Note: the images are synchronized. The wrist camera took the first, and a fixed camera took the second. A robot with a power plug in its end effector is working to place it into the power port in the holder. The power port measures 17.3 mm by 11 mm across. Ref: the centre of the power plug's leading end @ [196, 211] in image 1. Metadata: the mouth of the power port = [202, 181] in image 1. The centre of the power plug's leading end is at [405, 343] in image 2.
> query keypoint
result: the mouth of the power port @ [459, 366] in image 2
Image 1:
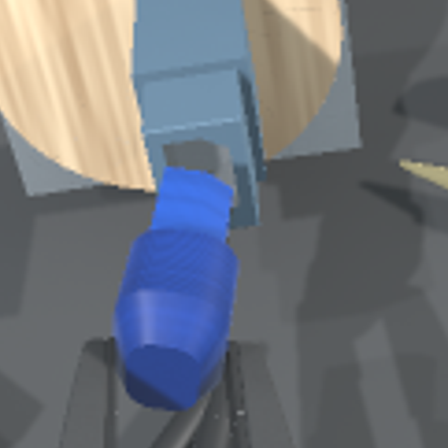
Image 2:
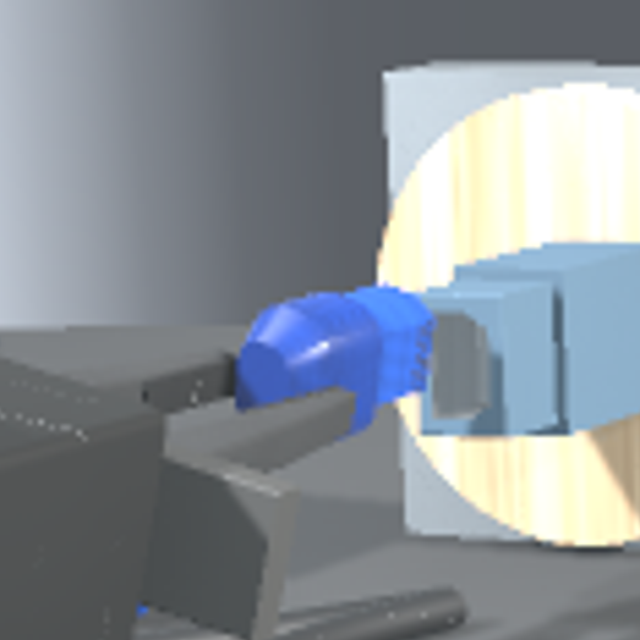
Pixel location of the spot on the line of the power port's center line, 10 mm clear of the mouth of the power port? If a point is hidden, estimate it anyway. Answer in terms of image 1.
[203, 216]

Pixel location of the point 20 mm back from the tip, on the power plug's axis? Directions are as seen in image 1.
[177, 304]

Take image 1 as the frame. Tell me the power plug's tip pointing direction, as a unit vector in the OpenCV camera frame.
[0.18, -0.74, 0.65]

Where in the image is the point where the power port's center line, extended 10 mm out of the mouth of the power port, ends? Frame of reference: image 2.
[428, 375]

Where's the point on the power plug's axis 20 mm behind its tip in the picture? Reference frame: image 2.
[322, 369]

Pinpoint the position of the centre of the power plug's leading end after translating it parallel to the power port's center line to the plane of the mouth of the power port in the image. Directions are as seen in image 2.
[456, 329]

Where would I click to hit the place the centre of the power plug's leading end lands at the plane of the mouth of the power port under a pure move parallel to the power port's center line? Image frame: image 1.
[195, 153]

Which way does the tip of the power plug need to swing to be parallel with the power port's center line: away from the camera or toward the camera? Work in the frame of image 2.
away

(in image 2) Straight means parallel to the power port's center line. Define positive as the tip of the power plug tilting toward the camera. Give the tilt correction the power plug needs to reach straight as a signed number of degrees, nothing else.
-10

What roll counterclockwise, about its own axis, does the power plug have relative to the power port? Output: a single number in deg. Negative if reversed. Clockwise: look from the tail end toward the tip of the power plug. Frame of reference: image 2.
-14

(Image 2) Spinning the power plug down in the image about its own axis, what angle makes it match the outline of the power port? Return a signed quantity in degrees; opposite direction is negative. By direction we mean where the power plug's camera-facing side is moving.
-14

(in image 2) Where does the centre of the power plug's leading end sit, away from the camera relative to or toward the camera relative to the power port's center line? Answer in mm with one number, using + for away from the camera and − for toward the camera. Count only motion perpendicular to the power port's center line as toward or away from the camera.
-1.3

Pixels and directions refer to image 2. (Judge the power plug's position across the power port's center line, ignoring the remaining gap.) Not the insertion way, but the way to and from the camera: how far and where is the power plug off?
1.3 mm too close to the camera
